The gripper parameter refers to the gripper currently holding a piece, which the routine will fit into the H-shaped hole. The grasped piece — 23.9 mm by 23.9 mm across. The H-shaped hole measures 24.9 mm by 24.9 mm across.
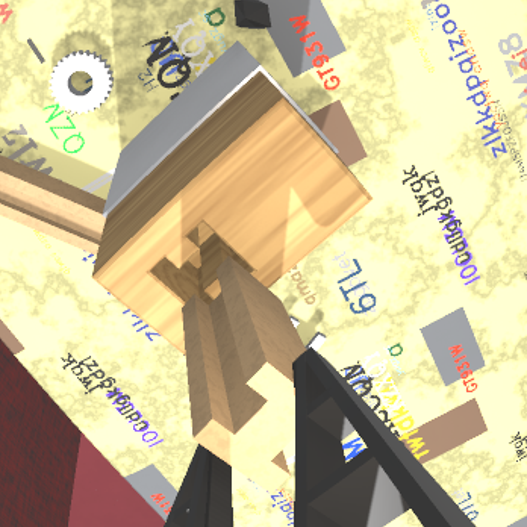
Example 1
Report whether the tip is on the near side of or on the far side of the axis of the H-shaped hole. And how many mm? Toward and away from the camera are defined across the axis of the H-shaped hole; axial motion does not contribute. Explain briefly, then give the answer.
Tip at [231, 303], H-shaped hole at [201, 271]
Gap along the axis ≈ 2.8 mm
Pushed straight in, it lands at [230, 299]
Its miss has a component of 31.9 px to the far side
Scale that way ≈ 2.64 px/mm
Offset = 31.9 / 2.64 = 12.1 mm
Answer: Far side, 12.1 mm
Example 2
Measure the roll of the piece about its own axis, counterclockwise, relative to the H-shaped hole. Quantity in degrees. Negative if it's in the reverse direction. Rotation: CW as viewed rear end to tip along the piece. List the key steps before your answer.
Across its tip, its midline runs from [208, 328] to [255, 277]
Matched to the H-shaped hole, that would run from [206, 327] to [256, 279]
So it's rolled about 4° counterclockwise
Answer: 4
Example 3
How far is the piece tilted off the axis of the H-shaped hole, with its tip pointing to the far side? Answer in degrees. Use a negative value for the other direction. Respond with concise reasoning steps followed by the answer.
Tip at [231, 303]
50 mm back along its center line: [249, 363]
If it were straight, that would be at [246, 388]
The difference has a component of 23.2 px to the near side
At about 3.01 px/mm, that's 23.2 / 3.01 = 7.7 mm
Its rear end leans asin(7.7 / 50) = 9° that way, so its tip points to the far side
Answer: 9
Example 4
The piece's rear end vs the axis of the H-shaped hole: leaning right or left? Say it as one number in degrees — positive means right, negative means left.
2
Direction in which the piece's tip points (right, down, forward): [-0.12, -0.37, 0.92]
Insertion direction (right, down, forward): [-0.10, -0.51, 0.85]
